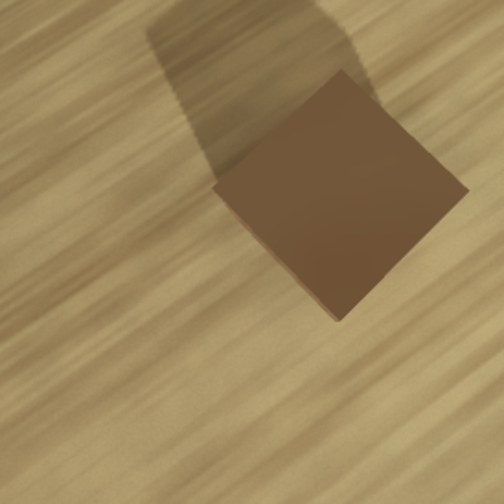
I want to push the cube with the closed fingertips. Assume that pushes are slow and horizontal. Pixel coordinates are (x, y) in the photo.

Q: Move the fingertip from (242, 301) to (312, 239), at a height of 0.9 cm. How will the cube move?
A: It slides along with almost no turn.
